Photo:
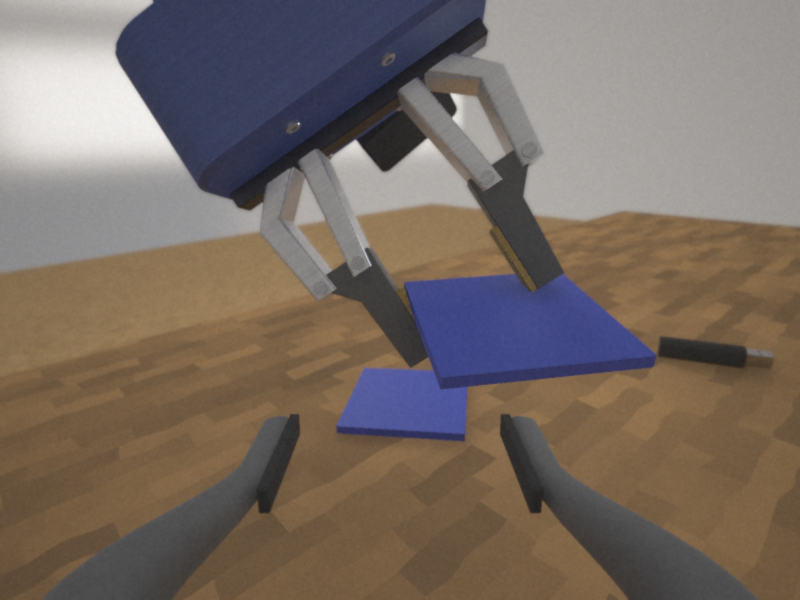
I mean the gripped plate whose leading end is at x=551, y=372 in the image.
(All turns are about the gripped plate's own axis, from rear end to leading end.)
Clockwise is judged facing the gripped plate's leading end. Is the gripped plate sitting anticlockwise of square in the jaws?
No

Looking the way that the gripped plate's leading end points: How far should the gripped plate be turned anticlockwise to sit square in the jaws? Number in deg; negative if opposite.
-32
